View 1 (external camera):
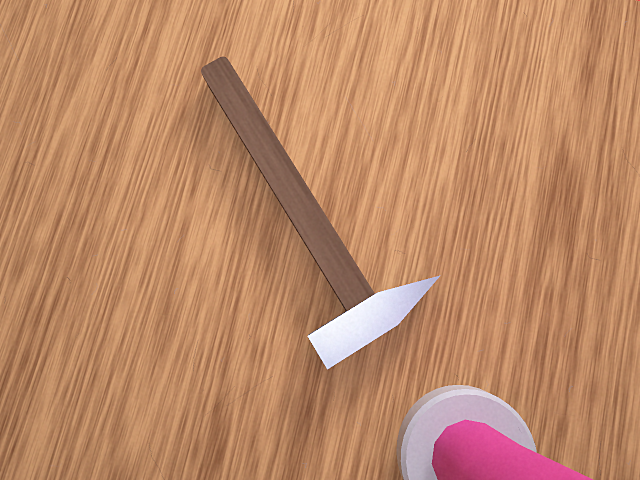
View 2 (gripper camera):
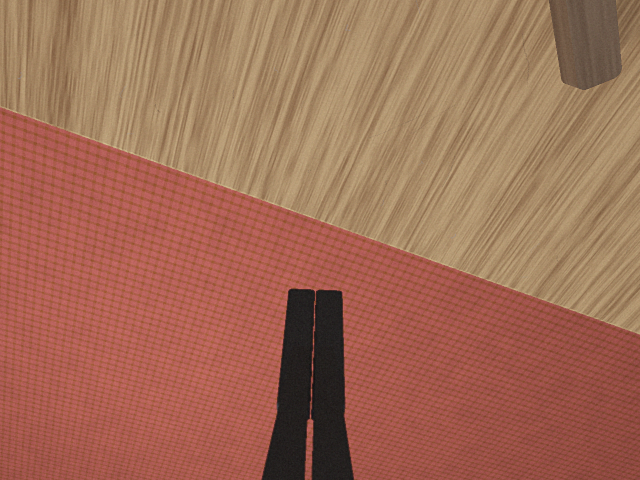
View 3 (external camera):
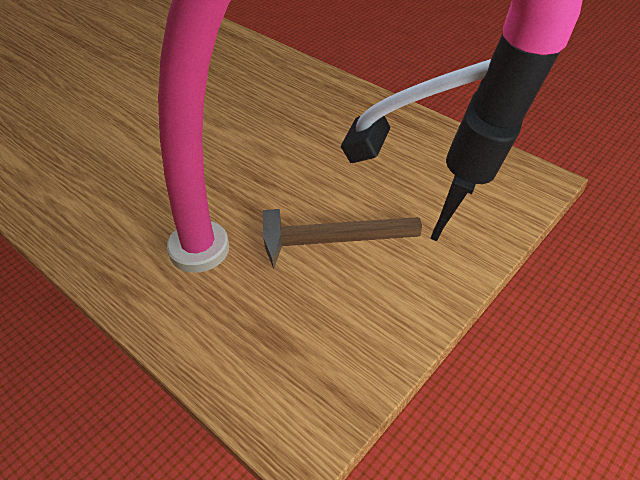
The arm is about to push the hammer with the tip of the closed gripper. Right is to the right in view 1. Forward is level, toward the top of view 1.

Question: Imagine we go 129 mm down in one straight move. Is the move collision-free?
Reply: Yes
